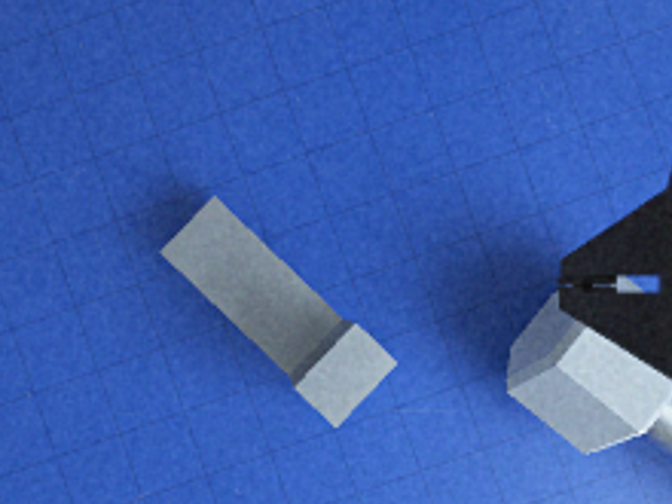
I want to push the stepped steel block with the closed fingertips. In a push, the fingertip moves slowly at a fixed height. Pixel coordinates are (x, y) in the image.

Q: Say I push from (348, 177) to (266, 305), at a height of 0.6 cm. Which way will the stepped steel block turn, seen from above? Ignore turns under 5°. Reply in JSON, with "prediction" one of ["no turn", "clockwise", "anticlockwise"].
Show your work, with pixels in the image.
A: In the image, it goes mostly down.
The center of mass is at (293, 325).
The push's line passes left of the center of mass.
Pushing down, left of the center of mass, turns it counterclockwise.
Answer: {"prediction": "anticlockwise"}
